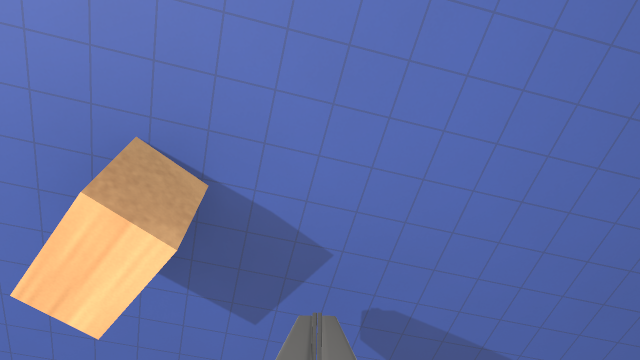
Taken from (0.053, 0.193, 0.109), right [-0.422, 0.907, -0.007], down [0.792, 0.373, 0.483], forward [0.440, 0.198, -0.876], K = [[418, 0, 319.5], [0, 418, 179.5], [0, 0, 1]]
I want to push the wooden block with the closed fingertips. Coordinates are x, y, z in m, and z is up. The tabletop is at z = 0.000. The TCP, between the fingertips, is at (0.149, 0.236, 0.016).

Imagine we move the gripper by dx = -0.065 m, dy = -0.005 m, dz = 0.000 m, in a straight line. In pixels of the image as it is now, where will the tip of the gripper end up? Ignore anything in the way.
(408, 154)

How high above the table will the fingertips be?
0.016 m

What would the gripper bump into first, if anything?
Nothing
